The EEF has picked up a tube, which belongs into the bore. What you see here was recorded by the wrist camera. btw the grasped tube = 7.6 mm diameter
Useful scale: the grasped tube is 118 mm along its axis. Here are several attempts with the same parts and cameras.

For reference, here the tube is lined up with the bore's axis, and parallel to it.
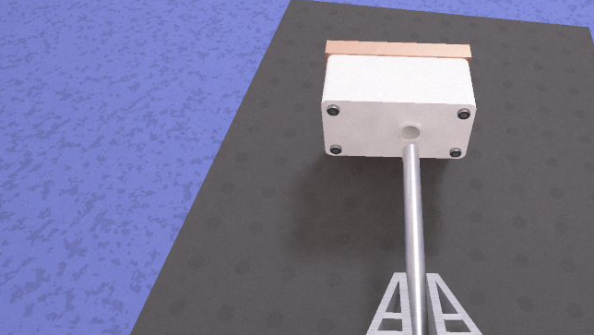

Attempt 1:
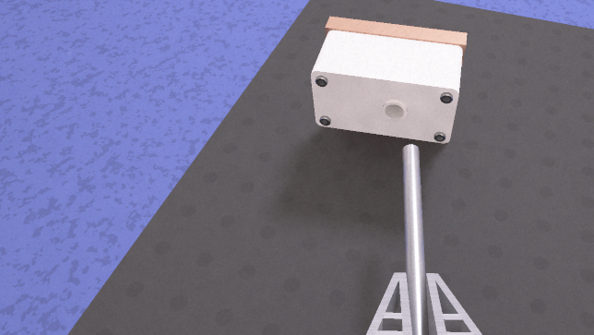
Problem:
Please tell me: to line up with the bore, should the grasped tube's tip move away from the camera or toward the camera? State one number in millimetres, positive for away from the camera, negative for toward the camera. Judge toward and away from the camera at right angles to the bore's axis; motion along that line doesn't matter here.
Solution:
-0.9
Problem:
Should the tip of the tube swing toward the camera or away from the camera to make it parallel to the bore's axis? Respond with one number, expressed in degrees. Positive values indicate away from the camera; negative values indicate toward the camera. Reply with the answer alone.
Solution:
-1.3
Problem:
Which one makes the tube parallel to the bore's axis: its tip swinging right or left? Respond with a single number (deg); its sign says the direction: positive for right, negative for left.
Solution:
8.8

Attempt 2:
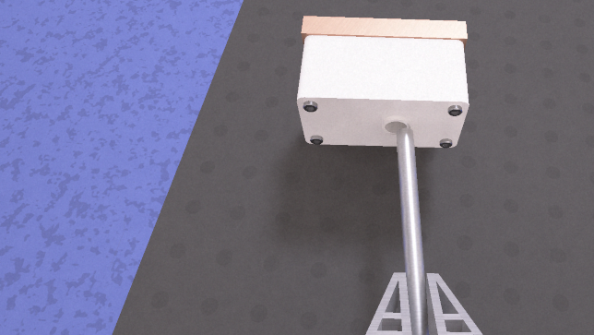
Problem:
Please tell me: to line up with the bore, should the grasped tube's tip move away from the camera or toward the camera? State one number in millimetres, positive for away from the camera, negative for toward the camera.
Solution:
-1.8
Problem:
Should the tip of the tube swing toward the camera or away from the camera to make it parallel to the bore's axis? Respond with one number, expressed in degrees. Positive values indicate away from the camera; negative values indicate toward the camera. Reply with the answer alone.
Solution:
0.1
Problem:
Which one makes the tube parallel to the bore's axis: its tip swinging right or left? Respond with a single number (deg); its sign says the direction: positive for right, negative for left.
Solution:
3.0

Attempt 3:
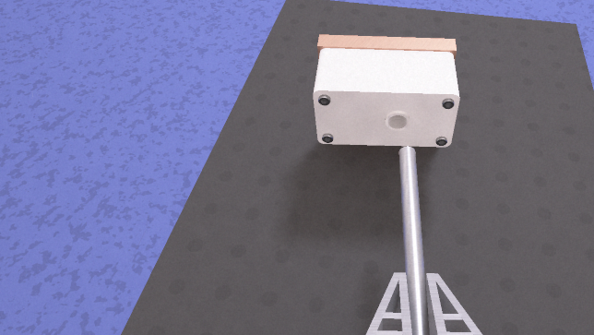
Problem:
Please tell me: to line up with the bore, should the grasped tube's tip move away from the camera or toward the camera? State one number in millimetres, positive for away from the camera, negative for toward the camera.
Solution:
3.5
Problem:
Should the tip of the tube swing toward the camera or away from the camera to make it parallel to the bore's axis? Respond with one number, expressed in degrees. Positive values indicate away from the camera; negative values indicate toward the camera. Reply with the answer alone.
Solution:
-1.3
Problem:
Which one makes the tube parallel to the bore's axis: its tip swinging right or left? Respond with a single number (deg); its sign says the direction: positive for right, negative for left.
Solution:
1.3

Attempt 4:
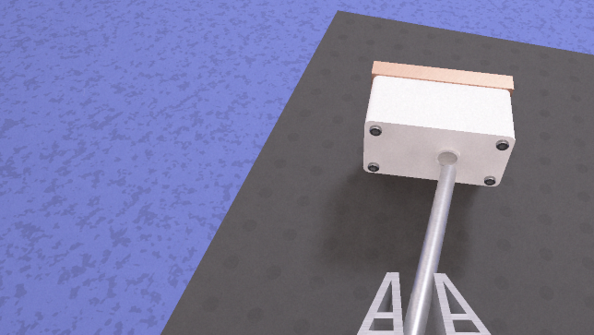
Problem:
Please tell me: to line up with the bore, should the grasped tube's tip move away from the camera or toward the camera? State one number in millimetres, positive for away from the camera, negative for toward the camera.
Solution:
0.1
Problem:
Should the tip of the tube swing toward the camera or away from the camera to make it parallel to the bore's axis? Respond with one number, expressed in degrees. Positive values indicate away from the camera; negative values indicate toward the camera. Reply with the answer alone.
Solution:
-10.6
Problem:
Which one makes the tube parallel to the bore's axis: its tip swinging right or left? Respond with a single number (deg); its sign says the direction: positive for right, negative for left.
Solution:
-7.2

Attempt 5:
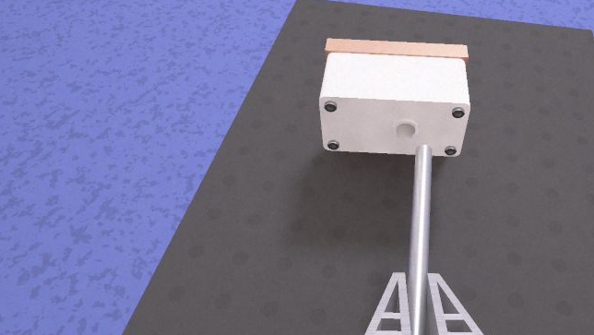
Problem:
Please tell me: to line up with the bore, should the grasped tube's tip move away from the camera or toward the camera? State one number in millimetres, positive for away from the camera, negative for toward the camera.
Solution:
2.5
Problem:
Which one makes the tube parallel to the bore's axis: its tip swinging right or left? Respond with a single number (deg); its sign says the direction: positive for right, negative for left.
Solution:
-3.1
